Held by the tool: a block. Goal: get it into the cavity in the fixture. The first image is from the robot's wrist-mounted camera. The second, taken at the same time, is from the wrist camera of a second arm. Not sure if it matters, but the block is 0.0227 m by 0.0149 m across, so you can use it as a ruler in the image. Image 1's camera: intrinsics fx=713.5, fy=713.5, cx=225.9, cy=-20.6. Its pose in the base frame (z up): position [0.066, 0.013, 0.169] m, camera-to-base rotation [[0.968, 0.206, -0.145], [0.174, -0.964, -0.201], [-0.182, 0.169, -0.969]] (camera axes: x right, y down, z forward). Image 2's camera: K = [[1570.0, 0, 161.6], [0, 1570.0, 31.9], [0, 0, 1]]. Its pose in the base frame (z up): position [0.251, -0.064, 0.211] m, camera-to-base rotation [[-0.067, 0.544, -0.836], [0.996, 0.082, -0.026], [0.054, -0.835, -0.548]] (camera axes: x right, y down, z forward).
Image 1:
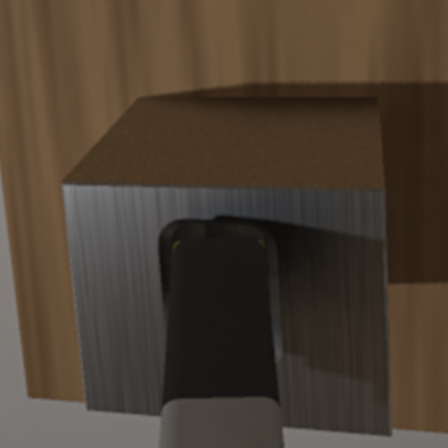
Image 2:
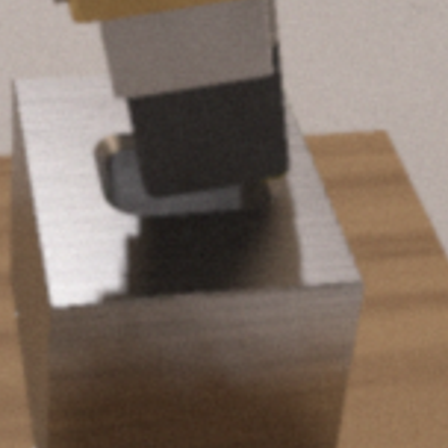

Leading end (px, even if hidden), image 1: [219, 290]
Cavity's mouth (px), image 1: [219, 296]
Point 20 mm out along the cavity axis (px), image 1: [193, 379]
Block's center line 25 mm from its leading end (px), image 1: [221, 432]
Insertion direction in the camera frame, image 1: [0.18, -0.17, 0.97]
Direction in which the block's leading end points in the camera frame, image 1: [-0.02, -0.36, 0.93]
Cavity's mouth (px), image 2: [188, 169]
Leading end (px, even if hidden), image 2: [212, 153]
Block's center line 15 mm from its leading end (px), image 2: [203, 89]
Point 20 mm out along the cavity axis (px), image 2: [197, 63]
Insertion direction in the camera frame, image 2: [-0.05, 0.84, 0.55]
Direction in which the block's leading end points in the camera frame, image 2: [0.11, 0.69, 0.71]
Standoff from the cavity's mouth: 3.4 mm
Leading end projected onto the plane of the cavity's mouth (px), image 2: [211, 170]
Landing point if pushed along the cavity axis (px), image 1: [223, 278]
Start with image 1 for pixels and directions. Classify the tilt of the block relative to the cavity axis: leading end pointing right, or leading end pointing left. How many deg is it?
Left, 14°
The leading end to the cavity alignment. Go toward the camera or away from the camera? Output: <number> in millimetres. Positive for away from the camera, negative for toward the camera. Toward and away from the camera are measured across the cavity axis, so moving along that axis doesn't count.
3.5
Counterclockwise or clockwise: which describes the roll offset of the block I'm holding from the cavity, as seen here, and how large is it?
Clockwise, 4°.
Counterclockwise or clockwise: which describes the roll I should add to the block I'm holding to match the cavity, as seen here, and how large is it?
Counterclockwise, 4°.
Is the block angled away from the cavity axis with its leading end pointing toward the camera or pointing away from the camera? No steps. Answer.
Toward
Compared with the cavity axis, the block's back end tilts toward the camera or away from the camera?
Away
